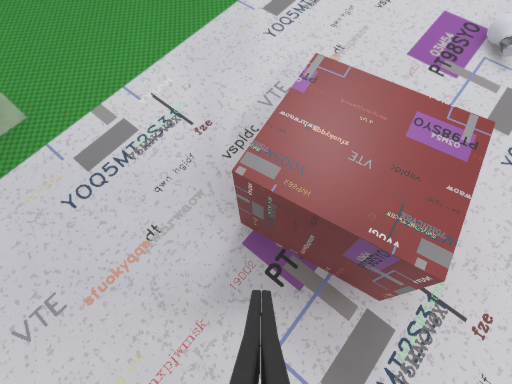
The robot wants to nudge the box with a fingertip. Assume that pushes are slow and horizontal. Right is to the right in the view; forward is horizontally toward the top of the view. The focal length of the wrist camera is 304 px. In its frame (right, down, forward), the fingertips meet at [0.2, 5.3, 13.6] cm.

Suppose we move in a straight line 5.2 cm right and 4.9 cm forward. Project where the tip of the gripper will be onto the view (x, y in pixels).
[362, 207]

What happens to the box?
It slides, and turns counterclockwise by about 10° (seen from above).
